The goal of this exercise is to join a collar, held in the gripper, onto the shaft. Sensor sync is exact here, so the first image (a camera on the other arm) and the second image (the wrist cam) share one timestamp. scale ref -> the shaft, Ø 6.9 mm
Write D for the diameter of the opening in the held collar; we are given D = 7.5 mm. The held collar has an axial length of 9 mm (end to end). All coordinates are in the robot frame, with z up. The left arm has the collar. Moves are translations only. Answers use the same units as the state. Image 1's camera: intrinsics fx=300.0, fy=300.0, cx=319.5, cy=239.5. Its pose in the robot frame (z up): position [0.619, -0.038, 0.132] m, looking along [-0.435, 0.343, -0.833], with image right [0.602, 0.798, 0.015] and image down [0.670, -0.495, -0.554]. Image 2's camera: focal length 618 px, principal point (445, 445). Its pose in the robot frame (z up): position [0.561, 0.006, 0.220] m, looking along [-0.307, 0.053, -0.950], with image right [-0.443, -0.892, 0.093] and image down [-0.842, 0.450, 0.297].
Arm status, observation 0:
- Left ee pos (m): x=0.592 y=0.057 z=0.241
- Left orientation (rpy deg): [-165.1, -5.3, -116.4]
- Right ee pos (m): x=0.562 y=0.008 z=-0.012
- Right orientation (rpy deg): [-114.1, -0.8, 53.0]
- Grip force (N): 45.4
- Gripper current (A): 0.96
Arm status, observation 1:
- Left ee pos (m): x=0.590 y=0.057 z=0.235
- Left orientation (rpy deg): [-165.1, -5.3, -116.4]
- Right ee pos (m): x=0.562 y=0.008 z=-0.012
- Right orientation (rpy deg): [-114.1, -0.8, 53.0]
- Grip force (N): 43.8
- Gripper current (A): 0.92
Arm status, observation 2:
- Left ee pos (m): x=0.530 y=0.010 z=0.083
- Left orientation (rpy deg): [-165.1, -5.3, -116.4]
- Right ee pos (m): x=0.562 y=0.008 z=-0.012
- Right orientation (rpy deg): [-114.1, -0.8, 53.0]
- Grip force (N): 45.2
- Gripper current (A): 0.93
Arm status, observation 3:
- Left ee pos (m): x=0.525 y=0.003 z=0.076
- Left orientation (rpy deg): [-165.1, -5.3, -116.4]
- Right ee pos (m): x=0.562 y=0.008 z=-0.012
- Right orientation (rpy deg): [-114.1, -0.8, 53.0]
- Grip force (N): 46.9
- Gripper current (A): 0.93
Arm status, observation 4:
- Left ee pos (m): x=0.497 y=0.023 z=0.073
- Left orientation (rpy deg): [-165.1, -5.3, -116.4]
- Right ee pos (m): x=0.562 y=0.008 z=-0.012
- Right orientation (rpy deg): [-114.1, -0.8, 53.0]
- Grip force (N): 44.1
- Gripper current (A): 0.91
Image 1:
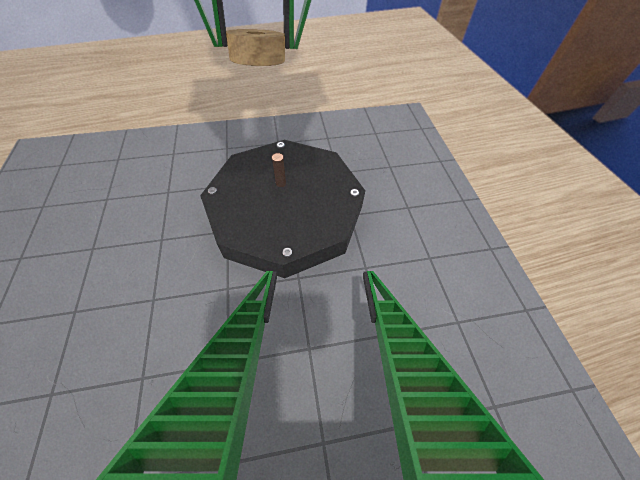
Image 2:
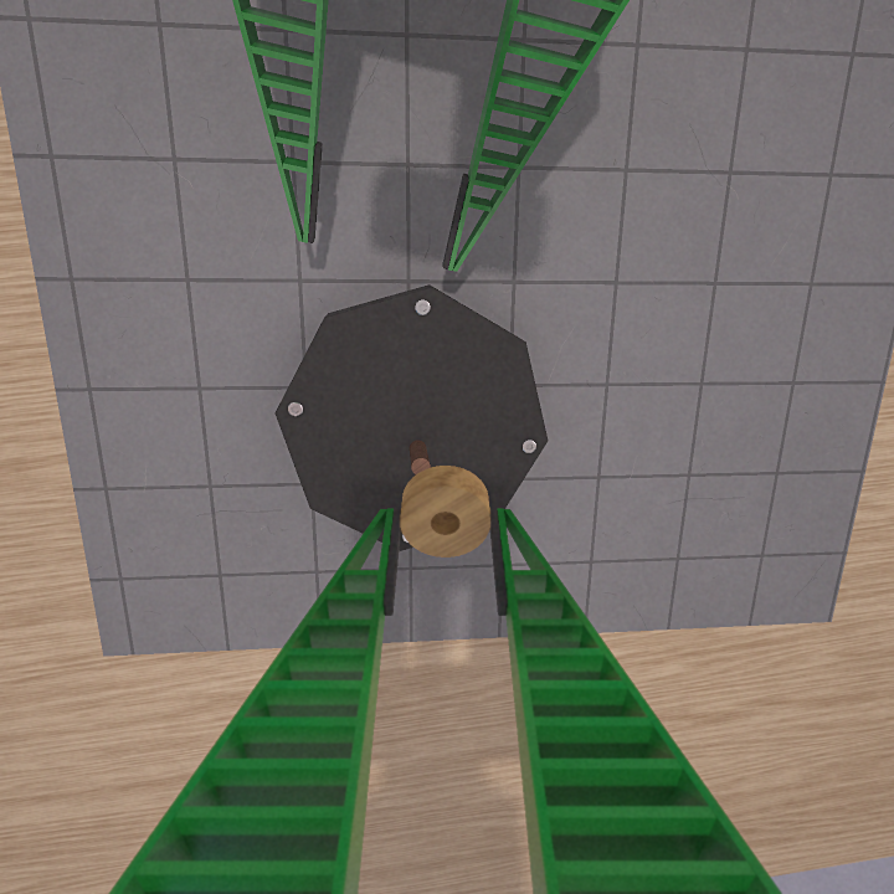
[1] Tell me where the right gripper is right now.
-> x=0.562 y=0.008 z=-0.012
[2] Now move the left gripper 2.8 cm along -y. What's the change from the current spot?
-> x=0.000 y=-0.028 z=0.000
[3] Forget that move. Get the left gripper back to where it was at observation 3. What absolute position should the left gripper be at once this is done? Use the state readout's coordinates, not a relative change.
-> x=0.525 y=0.003 z=0.076
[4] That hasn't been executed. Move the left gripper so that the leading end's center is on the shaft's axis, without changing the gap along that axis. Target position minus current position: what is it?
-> x=-0.010 y=0.008 z=0.000
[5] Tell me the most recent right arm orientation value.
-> [-114.1, -0.8, 53.0]
